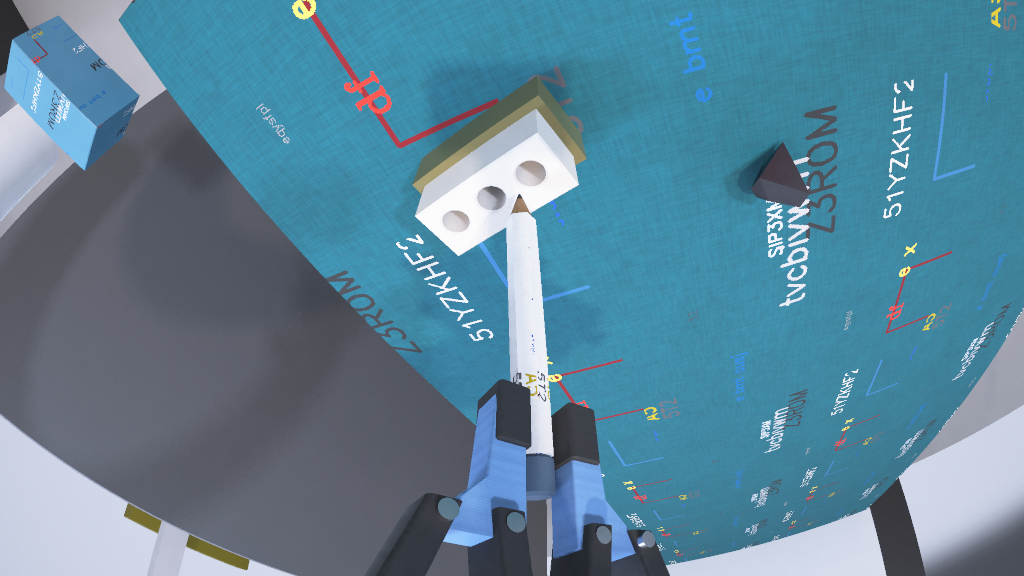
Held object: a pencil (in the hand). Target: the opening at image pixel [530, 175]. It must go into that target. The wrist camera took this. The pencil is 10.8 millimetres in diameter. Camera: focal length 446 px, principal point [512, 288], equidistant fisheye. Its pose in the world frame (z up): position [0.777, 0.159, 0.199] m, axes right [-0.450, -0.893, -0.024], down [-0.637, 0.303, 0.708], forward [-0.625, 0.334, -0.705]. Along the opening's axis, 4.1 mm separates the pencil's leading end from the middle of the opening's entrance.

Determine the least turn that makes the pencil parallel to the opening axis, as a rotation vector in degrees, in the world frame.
[1, 9, 0]
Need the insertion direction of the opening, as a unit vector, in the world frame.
[0.00, 0.00, -1.00]
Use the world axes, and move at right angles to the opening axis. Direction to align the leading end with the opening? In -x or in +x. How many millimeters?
+x, 4.1 mm
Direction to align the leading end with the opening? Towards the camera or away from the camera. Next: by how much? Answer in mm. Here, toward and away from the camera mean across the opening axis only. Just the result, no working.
Towards, 6.6 mm
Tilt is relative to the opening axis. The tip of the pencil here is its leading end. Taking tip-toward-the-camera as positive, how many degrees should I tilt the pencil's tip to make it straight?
-9 degrees
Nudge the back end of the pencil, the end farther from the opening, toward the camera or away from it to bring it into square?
Toward the camera
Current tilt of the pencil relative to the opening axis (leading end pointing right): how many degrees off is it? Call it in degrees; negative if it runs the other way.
-3
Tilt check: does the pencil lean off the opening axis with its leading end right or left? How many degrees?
Left, 3 degrees
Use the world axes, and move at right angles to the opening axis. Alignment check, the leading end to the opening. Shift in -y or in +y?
-y
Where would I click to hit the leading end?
[519, 195]
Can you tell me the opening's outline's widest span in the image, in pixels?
31 px
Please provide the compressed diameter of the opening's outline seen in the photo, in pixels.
26 px
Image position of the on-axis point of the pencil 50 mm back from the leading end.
[525, 303]
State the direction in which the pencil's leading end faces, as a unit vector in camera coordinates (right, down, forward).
[-0.03, -0.81, 0.59]
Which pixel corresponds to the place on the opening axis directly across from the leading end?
[530, 180]
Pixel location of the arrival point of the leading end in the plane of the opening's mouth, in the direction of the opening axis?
[519, 189]
